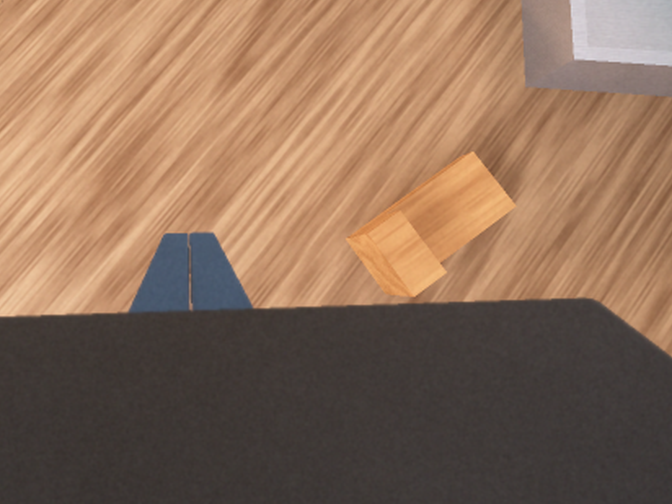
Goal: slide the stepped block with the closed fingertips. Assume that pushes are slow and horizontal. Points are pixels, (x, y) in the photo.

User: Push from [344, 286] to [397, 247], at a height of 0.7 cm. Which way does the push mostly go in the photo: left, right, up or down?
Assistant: right

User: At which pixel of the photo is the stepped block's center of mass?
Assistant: [421, 230]

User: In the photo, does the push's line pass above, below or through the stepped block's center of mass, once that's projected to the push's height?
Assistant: Through it

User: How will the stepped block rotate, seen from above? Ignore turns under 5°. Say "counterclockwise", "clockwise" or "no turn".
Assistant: no turn
